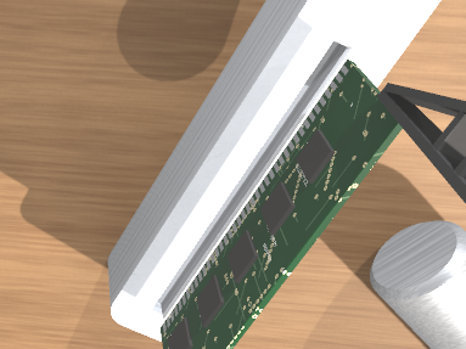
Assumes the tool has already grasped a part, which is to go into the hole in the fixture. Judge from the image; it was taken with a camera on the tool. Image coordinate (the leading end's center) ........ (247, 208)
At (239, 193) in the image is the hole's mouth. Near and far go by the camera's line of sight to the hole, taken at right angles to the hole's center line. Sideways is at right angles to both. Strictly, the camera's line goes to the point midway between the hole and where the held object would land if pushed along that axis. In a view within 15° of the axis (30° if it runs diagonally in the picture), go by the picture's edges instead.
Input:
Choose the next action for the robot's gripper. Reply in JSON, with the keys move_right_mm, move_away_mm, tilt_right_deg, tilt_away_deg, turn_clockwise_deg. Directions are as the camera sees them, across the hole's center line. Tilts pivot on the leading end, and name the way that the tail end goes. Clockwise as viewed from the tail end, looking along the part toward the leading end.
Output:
{"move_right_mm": -0.3, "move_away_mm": -0.5, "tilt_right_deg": 0, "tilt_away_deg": 0, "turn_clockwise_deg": 0}

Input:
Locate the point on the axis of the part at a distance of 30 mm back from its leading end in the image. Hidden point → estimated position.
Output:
(273, 279)

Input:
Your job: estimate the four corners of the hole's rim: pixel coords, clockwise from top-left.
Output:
(334, 42), (347, 48), (163, 316), (151, 311)

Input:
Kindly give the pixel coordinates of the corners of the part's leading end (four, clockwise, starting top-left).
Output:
(341, 66), (348, 69), (169, 324), (163, 322)

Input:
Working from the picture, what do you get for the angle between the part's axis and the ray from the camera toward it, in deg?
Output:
31°

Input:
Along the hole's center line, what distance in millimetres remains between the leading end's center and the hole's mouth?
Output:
7.0 mm

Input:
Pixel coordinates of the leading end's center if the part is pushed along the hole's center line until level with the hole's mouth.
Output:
(241, 194)

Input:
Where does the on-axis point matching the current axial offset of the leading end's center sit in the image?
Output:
(245, 206)
